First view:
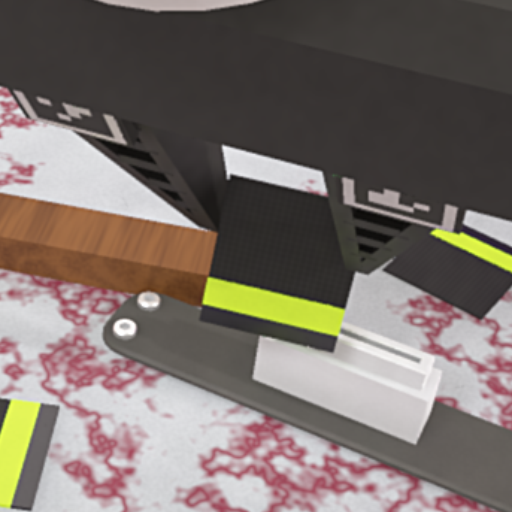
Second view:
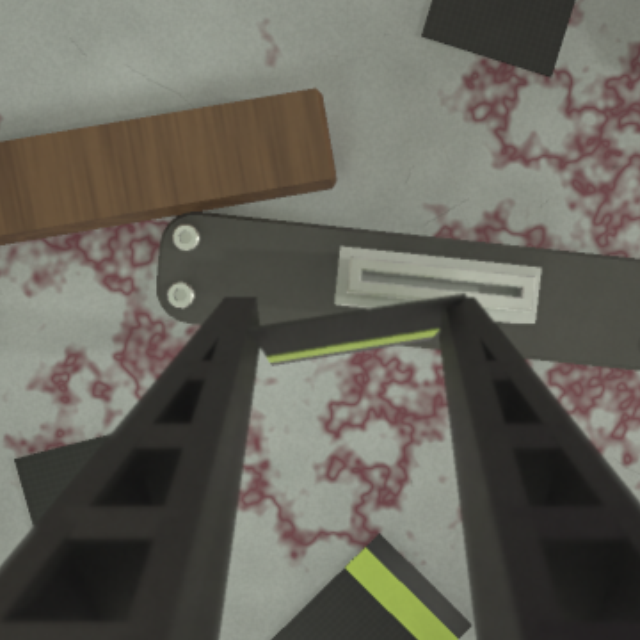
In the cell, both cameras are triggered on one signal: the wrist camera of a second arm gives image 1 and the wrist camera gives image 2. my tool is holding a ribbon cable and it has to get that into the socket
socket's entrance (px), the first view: x=354, y=335
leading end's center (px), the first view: x=266, y=335
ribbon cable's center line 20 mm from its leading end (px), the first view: x=287, y=247
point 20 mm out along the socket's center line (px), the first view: x=372, y=257
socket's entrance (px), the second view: x=442, y=283
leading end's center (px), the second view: x=351, y=350
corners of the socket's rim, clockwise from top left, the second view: x=361, y=270, x=522, y=287, x=521, y=297, x=360, y=280
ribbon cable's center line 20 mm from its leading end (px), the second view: x=355, y=329
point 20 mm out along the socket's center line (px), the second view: x=461, y=275
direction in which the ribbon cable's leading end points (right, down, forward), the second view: [-0.03, 0.14, 0.99]
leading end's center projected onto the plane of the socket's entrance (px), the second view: x=351, y=349
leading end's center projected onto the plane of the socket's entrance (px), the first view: x=264, y=346
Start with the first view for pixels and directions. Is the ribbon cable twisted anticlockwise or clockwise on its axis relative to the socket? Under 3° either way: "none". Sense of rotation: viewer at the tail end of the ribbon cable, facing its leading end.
anticlockwise
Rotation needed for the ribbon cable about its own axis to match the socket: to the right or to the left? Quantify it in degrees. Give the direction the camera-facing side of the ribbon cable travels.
15.3° left
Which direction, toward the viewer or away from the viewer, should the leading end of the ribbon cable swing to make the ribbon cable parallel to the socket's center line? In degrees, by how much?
10.5° away
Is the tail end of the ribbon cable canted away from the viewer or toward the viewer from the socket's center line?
away
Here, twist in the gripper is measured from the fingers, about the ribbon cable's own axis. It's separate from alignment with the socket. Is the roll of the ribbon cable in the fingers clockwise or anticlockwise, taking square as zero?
anticlockwise
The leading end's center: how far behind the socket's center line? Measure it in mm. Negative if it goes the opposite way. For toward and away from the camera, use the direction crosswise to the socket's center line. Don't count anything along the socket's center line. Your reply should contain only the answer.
-9
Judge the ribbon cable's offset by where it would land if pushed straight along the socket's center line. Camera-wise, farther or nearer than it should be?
Nearer
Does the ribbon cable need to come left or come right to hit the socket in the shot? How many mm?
Right, 17 mm
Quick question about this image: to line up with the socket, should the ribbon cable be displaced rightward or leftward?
It should be displaced rightward.
